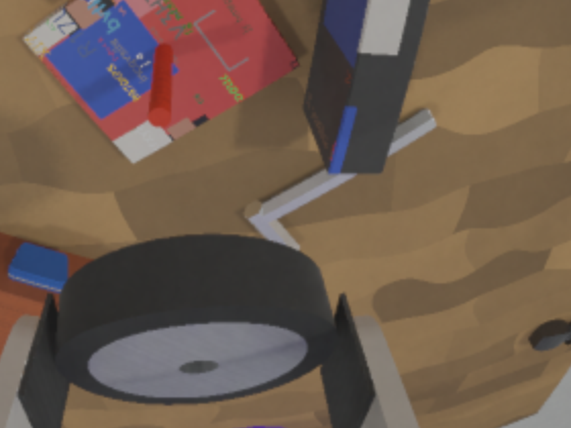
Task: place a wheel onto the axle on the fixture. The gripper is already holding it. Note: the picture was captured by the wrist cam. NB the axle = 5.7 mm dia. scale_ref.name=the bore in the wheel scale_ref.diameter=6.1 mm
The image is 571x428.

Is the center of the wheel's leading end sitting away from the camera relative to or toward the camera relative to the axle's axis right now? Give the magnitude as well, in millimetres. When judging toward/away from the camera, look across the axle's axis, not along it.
away, 1.8 mm
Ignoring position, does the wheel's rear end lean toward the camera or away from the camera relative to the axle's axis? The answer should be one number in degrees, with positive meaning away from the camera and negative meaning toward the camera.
10
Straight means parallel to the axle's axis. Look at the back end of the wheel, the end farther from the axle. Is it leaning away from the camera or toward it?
Away
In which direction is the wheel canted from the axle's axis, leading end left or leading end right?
left
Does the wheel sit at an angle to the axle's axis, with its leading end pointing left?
yes
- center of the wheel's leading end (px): [192, 303]
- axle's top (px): [159, 118]
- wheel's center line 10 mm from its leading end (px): [197, 358]
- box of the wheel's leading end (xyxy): [60, 230, 321, 351]
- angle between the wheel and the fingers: 16°
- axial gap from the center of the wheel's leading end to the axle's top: 54.7 mm
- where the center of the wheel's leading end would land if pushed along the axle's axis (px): [187, 124]
